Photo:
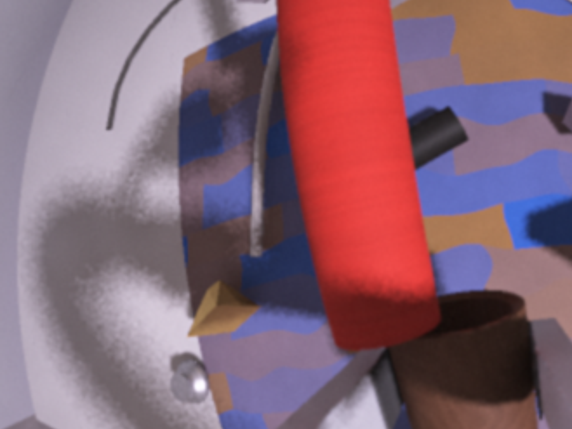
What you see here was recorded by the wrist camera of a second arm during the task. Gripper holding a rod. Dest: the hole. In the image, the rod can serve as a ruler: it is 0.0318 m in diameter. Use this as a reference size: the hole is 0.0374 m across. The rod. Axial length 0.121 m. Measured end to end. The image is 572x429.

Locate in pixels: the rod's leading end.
(387, 327)
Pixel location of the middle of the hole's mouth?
(453, 309)
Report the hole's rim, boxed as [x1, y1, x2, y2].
[396, 292, 512, 332]
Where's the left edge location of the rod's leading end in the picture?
(334, 339)
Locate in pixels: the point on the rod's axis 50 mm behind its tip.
(351, 153)
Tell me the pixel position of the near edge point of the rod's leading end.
(385, 346)
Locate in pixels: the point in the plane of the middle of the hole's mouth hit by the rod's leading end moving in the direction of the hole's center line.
(388, 333)
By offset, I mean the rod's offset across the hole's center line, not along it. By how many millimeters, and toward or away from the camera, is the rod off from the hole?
10.1 mm toward the camera.
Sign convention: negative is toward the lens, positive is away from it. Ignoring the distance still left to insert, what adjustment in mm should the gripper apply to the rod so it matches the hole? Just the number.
10.1
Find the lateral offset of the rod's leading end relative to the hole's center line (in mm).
23.2 mm
